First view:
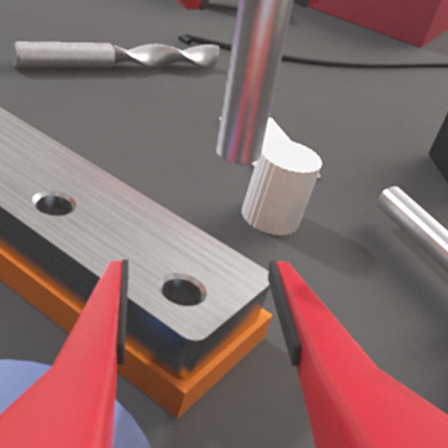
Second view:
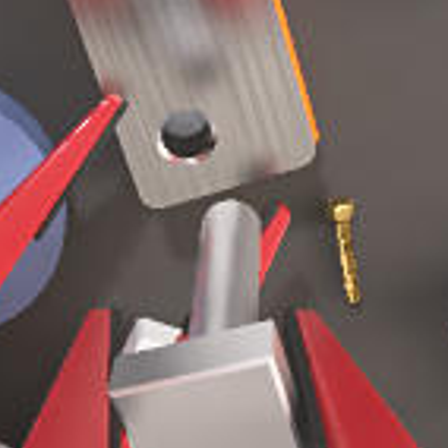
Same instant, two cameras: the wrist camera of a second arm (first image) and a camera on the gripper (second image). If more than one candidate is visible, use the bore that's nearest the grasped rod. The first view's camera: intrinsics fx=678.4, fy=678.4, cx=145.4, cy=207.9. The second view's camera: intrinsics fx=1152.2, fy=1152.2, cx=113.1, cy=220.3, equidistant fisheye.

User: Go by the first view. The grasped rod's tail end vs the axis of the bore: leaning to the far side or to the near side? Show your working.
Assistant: If it were straight, the grasped rod would be seen about 63° from end-on
It's seen about 58° from end-on
Its tail end leans 63 - 58 = 5° to the near side, so its tip points to the far side
So: Near side
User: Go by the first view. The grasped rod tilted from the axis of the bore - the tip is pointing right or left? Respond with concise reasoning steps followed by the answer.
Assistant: Tip at x=238, y=153
20 mm back along its center line: x=256, y=55
If it were straight, that would be at x=267, y=53
The difference has a component of 10.4 px left
At about 5.9 px/mm, that's 10.4 / 5.9 = 1.8 mm
Its tail end leans asin(1.8 / 20) = 5° that way, so its tip points right
So: Right
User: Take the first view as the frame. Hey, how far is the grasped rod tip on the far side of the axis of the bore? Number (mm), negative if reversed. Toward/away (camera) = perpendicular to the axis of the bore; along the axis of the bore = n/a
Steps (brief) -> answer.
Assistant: The first view: tip at x=238, y=153, bore at x=182, y=289
The second view: tip at x=231, y=225, bore at x=186, y=137
Let g be the gap along the axis, d the offset away from the first view's camera, and s the offset to the right in the first view
s ≈ 3.3 mm
In the first view it looks 27.1 mm out along the axis: 0.77 g + 0.64 d - 0.01 s = 27.1
In the second view it looks 13.5 mm out along the axis: 0.4 g - 0.55 d + 0.74 s = 13.5
Solving: g = 32.4 mm, d = 3.4 mm
So: 3.4
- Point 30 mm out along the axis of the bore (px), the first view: x=215, y=168
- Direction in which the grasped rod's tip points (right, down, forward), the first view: [-0.07, 0.79, 0.61]
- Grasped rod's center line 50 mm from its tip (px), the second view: x=214, y=437
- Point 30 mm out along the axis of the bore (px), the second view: x=197, y=218
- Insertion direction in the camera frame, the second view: [0.00, -0.46, 0.89]
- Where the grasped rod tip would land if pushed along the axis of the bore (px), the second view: x=214, y=136
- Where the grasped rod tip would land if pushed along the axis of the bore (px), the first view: x=200, y=283
